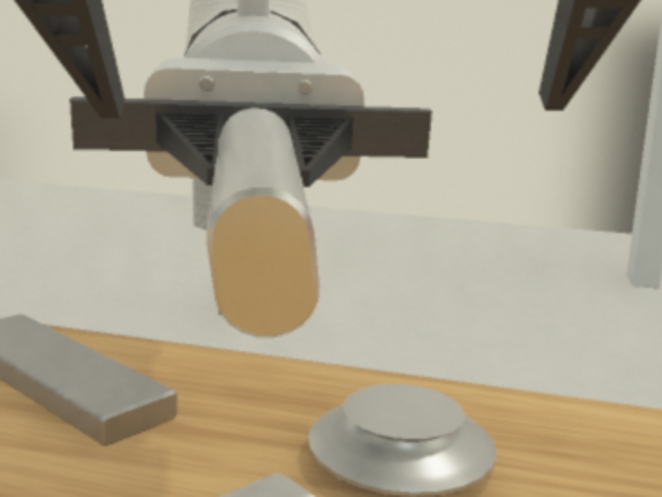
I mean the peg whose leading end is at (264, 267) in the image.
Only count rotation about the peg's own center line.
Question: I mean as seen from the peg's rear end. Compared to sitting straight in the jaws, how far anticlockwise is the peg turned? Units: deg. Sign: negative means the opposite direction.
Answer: -8

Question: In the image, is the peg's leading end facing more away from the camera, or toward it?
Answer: Toward

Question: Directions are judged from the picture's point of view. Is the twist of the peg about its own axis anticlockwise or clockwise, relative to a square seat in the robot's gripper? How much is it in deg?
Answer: 8° anticlockwise
